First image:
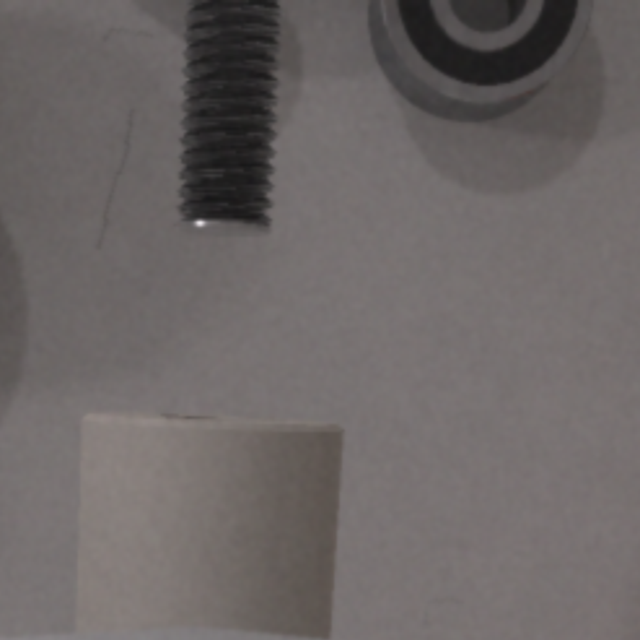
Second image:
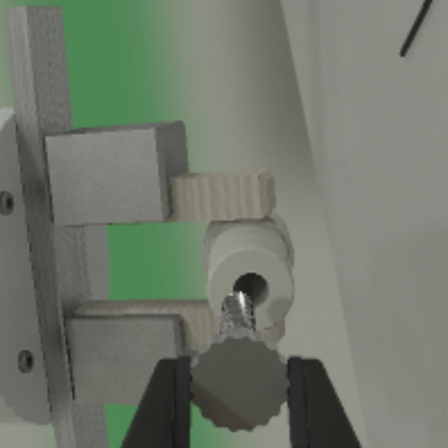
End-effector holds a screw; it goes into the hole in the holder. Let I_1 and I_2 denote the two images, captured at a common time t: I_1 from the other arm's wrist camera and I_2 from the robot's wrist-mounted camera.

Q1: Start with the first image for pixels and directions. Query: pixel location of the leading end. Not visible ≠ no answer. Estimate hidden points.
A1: x=223, y=232
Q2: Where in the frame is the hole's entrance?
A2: x=213, y=418
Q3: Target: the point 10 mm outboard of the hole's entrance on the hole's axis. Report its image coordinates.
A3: x=220, y=252
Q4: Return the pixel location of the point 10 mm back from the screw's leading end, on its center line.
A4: x=232, y=53
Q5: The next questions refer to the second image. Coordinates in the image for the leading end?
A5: x=237, y=307
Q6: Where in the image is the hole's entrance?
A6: x=251, y=290
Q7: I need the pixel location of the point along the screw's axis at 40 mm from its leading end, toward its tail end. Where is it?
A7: x=239, y=380
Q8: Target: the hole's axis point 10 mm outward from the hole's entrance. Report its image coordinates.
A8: x=252, y=304
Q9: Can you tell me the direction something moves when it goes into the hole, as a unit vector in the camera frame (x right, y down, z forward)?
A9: [0.00, -0.29, 0.96]
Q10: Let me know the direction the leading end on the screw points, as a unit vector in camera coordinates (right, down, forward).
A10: [0.00, -0.29, 0.96]
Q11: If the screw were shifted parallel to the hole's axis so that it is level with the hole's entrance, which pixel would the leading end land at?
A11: x=237, y=292
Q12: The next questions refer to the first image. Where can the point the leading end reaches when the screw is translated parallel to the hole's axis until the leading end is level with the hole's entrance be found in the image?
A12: x=215, y=419
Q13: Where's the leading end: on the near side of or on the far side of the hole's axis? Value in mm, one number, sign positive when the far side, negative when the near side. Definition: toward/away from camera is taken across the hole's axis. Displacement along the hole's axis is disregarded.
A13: -3
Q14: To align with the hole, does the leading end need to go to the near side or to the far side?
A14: Far side
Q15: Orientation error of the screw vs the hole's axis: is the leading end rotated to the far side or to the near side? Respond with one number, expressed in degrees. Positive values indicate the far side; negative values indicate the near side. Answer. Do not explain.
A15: 0
